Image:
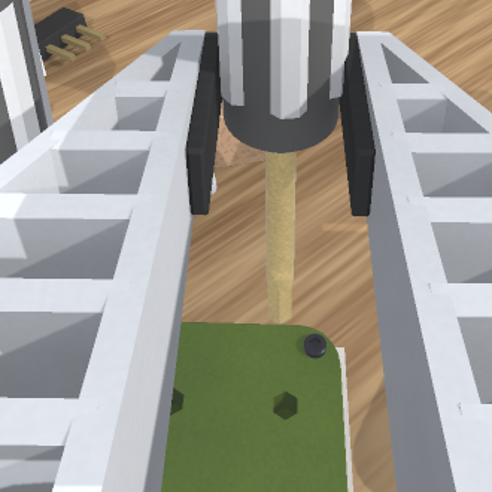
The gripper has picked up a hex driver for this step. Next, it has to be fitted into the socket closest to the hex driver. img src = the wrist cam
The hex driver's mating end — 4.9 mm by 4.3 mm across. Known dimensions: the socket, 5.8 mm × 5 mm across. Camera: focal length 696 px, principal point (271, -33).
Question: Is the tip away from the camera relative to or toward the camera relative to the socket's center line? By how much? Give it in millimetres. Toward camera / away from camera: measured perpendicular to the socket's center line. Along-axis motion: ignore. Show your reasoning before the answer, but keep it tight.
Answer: Tip at (279, 313), socket at (285, 405)
Gap along the axis ≈ 28.6 mm
Pushed straight in, it lands at (279, 401)
Its miss has a component of 3.2 px away from the camera
Scale that way ≈ 5.02 px/mm
Offset = 3.2 / 5.02 = 0.6 mm
So: away, 0.6 mm
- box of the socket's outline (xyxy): [273, 391, 297, 419]
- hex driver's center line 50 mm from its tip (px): (280, 102)
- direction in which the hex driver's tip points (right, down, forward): [0.00, 0.88, 0.48]
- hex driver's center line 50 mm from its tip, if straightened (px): (280, 102)
